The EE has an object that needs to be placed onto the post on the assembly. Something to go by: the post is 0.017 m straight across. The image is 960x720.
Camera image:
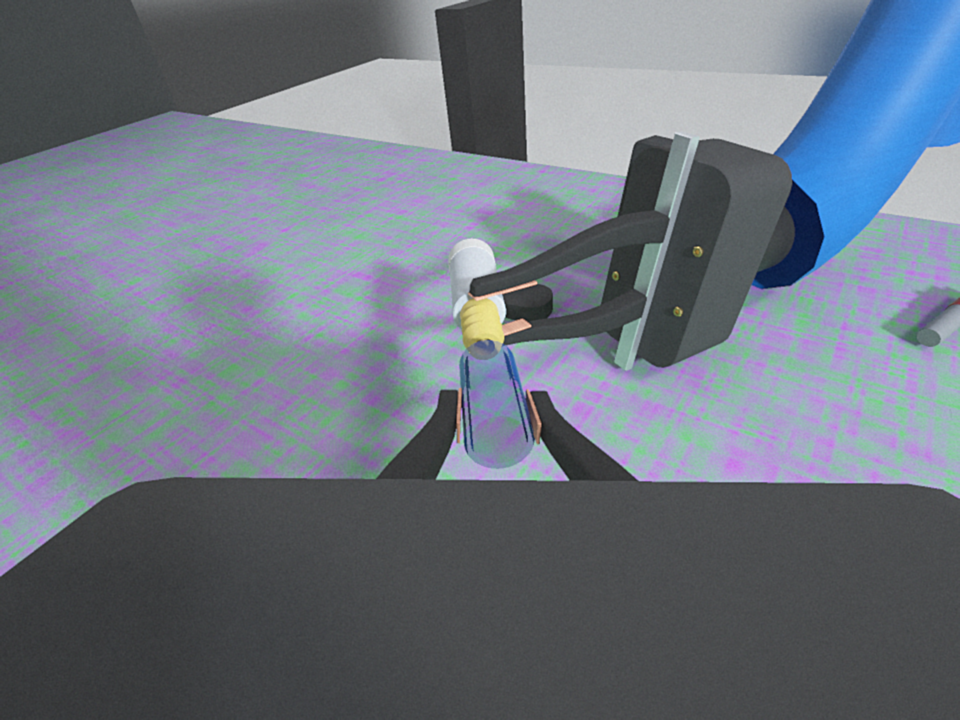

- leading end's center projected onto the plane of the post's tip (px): x=484, y=347
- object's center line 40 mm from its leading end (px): x=496, y=424
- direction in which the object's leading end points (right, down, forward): [-0.06, -0.46, 0.89]
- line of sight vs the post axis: 36.3°
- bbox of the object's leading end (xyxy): [459, 339, 515, 389]
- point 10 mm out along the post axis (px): x=486, y=362
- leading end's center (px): x=487, y=365
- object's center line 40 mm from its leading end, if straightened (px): x=499, y=441
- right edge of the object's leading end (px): x=515, y=360
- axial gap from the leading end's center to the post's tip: 11.6 mm
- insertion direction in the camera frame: [-0.08, -0.60, 0.79]

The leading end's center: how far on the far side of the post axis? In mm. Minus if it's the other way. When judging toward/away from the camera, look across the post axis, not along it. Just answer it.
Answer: 0.1

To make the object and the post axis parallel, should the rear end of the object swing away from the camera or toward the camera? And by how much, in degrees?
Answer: away, 9.9°
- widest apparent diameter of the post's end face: 33 px
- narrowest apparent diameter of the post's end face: 27 px
